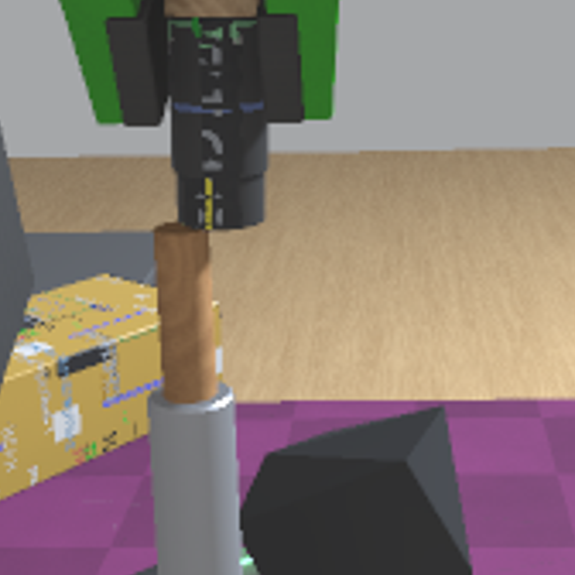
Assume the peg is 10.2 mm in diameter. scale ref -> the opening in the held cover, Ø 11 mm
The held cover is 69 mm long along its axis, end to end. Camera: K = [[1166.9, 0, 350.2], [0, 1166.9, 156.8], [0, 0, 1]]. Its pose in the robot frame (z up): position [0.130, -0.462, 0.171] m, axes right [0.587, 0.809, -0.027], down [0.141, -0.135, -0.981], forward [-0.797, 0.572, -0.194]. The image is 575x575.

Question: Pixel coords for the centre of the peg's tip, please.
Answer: (180, 227)
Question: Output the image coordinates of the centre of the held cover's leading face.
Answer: (221, 219)
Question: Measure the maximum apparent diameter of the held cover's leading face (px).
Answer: 88
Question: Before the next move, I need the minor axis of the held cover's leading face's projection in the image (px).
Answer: 21
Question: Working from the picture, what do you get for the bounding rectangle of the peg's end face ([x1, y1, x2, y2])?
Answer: [153, 220, 208, 234]
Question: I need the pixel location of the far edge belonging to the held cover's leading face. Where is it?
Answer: (220, 209)
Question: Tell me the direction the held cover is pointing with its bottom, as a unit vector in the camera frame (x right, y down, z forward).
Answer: [0.00, 0.98, 0.19]
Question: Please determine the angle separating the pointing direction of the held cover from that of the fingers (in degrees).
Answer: 25.2
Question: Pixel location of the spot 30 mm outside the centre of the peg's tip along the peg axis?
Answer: (171, 66)
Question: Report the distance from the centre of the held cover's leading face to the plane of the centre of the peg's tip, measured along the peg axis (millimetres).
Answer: 0.8
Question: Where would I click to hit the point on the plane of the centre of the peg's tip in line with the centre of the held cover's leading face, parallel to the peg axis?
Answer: (222, 224)
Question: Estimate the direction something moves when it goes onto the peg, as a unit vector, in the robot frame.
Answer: [0.00, 0.00, -1.00]
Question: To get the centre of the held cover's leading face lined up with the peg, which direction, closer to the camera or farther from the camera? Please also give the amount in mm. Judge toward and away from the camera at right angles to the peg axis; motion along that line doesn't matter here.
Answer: Can't tell exactly from this view: somewhere between 4.0 mm closer and 7.0 mm farther. I'd look again from closer, or from another side.
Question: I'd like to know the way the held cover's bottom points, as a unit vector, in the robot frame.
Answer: [-0.02, -0.02, -1.00]
